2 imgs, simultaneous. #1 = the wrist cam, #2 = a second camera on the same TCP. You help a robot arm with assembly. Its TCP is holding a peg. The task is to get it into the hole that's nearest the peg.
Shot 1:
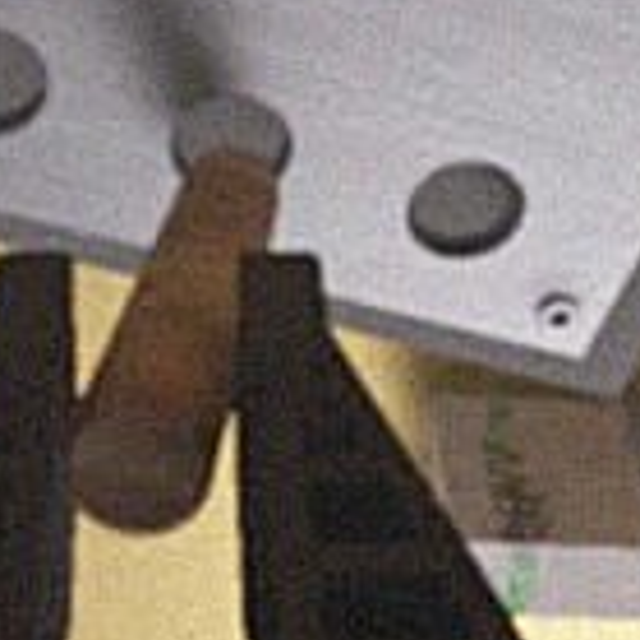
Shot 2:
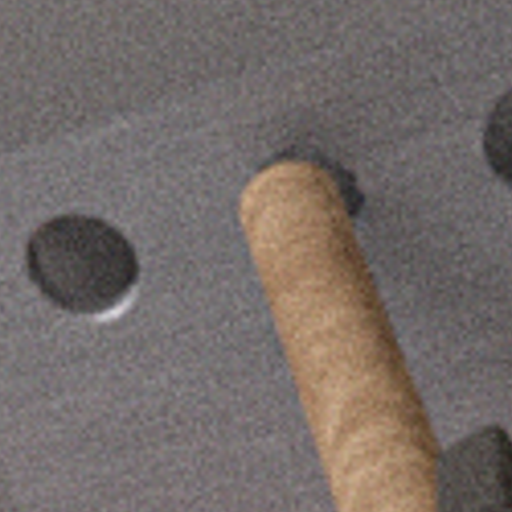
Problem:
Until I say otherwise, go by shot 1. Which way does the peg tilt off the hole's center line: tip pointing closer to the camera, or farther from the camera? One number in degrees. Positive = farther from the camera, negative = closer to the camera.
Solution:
20
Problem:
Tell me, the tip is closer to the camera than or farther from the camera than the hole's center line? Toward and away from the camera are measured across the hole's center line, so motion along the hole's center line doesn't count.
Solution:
Farther
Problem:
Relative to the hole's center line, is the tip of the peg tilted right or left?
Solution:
Right
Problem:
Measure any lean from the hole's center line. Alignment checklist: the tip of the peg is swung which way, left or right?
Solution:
right
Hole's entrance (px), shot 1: (231, 148)
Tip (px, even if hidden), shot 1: (230, 195)
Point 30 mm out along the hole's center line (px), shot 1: (241, 317)
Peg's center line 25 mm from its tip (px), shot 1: (208, 259)
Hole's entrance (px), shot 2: (306, 206)
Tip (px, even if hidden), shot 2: (287, 200)
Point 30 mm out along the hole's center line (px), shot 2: (283, 335)
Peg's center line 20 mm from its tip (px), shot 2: (330, 316)
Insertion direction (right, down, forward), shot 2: [0.01, -0.61, 0.80]
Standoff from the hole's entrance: 4 mm
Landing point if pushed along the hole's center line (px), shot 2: (291, 183)
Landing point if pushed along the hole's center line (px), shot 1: (229, 172)
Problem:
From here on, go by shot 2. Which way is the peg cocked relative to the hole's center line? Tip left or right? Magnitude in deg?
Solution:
19° left
